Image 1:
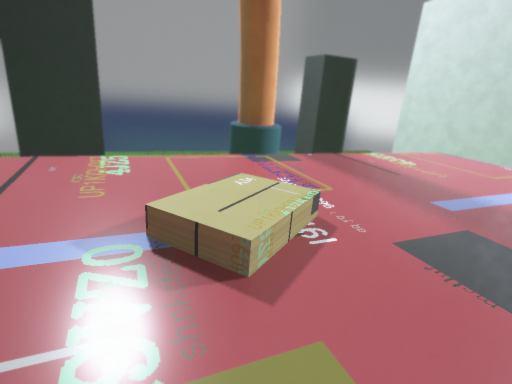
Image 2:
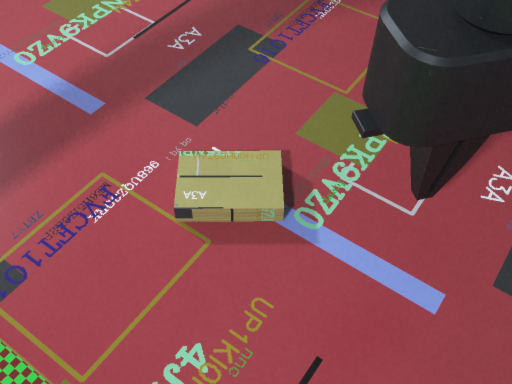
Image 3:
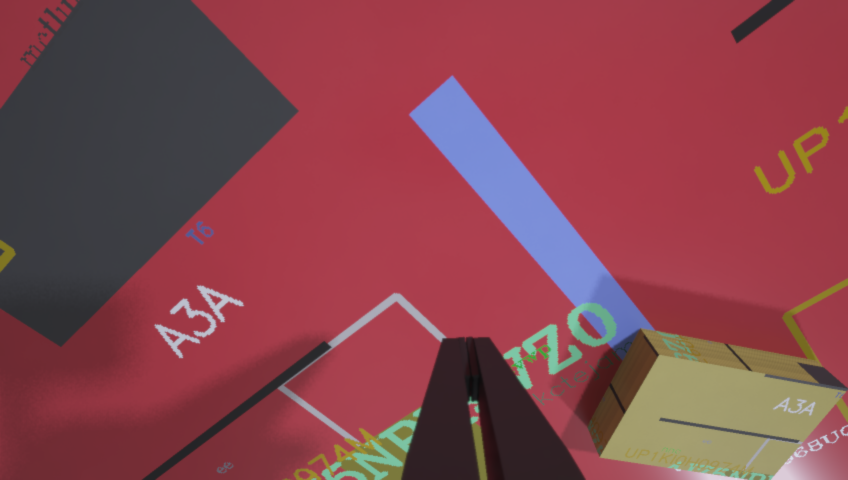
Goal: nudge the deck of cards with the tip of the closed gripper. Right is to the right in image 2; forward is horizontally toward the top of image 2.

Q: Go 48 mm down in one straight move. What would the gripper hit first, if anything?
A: Nothing
